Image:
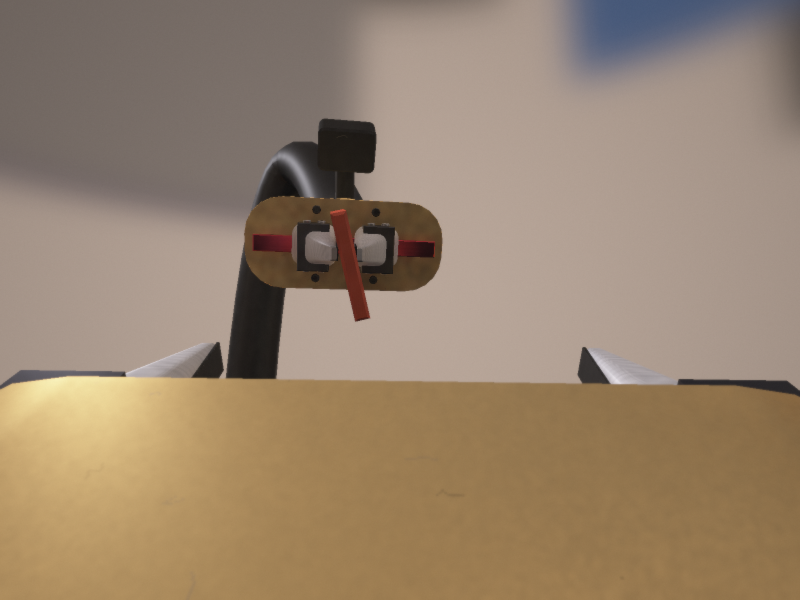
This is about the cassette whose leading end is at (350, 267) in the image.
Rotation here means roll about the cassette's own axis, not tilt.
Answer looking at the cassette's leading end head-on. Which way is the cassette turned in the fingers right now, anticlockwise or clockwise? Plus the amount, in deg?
anticlockwise, 15 degrees

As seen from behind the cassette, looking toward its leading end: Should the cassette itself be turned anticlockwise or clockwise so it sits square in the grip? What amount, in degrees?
anticlockwise, 15 degrees
